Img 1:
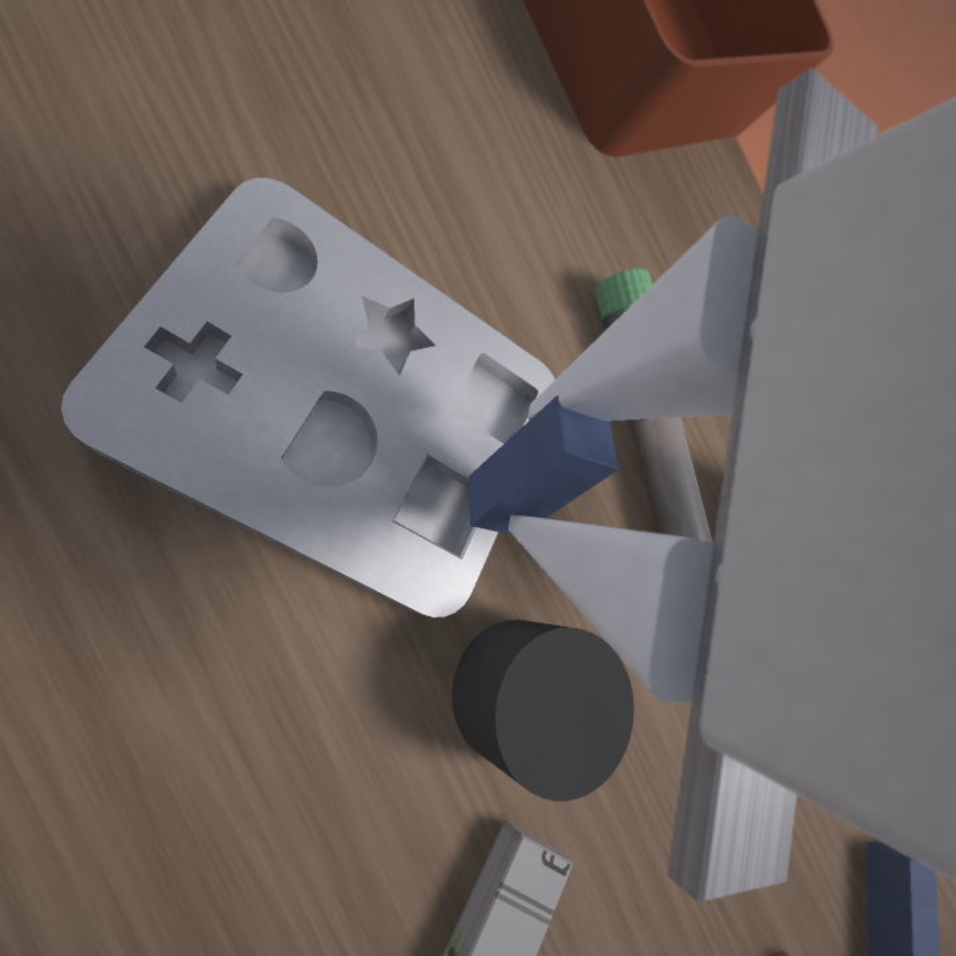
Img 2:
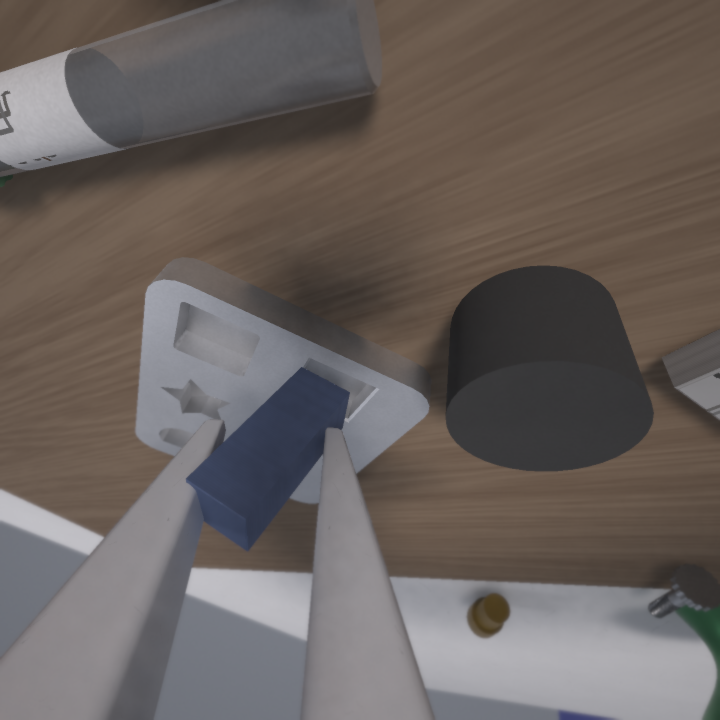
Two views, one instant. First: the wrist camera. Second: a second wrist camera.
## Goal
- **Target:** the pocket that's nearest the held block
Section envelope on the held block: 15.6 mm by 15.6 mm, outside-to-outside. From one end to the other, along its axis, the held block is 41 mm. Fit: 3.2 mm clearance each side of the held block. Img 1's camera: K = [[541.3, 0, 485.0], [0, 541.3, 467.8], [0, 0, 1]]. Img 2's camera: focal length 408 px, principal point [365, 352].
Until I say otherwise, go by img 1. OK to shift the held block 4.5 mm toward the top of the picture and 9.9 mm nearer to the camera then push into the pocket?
Not yet. Swing the held block's rear end 14.2 degrees toward the bottom of the picture and 14.5 degrees nearer to the camera, pivoting on its leading end. Twist it 18.7 degrees clockwise, as seen from its rear end. Then make that move, and slide it straight in.

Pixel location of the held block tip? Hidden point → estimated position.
[493, 506]

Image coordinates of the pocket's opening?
[445, 505]

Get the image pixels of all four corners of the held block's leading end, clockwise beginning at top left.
[468, 476], [514, 488], [517, 536], [469, 526]

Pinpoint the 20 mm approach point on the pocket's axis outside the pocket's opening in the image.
[471, 495]

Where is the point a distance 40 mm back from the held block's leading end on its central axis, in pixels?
[584, 435]

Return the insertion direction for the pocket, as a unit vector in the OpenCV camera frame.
[-0.40, 0.18, 0.90]

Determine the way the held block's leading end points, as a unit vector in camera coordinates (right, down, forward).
[-0.52, 0.46, 0.72]

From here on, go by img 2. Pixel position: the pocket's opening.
[330, 392]

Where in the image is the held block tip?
[323, 397]

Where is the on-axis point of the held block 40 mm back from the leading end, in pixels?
[222, 511]

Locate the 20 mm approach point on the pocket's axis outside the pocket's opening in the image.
[314, 447]

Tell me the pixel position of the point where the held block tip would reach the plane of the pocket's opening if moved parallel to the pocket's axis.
[331, 371]

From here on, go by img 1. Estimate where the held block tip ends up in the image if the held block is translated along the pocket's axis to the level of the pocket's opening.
[479, 510]
